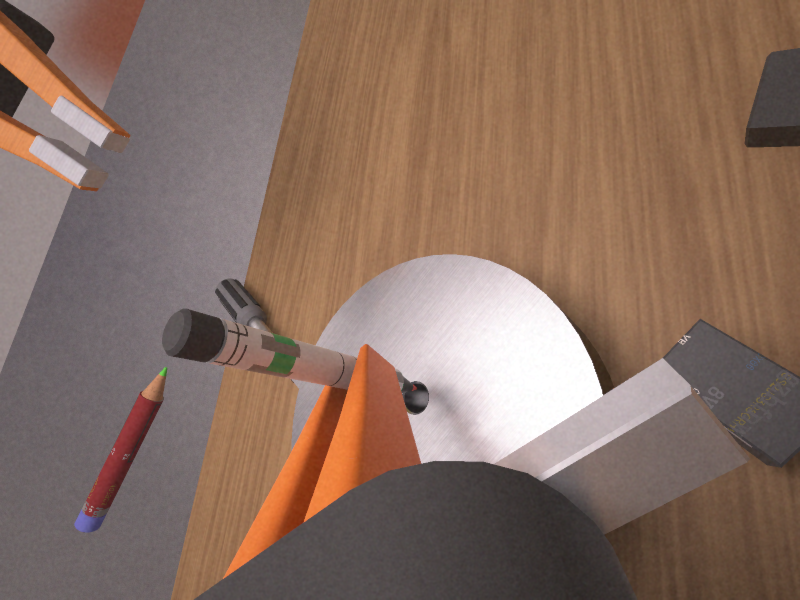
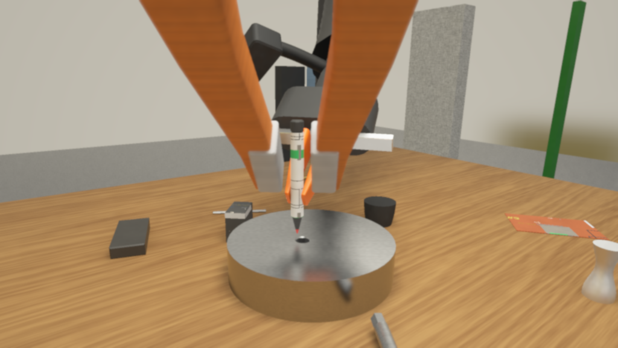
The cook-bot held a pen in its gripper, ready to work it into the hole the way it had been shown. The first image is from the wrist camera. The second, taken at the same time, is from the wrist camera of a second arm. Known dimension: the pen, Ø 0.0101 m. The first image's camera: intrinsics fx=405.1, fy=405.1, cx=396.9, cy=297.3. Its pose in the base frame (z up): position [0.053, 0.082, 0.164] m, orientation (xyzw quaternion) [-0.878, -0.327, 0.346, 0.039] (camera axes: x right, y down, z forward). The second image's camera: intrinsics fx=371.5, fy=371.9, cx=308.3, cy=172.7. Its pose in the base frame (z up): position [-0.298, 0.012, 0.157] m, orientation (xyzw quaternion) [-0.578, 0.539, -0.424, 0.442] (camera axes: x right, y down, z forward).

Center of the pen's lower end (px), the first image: (415, 388)
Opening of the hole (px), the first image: (415, 397)
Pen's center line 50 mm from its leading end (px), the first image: (318, 365)
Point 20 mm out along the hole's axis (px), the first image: (383, 391)
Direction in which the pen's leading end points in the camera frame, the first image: [0.58, 0.30, 0.76]
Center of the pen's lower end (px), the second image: (297, 233)
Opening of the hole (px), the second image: (302, 239)
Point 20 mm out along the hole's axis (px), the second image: (302, 216)
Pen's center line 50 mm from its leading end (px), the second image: (297, 172)
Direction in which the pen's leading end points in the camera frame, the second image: [-0.01, 0.97, 0.25]
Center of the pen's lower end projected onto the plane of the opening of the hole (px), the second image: (297, 239)
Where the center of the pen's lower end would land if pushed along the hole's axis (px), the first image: (423, 390)
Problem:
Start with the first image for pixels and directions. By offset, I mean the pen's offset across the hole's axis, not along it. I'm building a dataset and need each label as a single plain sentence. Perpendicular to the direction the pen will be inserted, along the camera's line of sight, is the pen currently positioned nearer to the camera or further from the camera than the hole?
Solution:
It is positioned nearer to the camera.
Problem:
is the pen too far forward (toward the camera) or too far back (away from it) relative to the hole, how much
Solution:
too far forward, 3.0 mm
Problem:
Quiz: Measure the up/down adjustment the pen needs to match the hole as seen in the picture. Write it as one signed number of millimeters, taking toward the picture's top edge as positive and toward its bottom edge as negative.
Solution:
-3.5 mm
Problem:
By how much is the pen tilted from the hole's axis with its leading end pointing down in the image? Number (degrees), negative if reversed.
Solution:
0.3
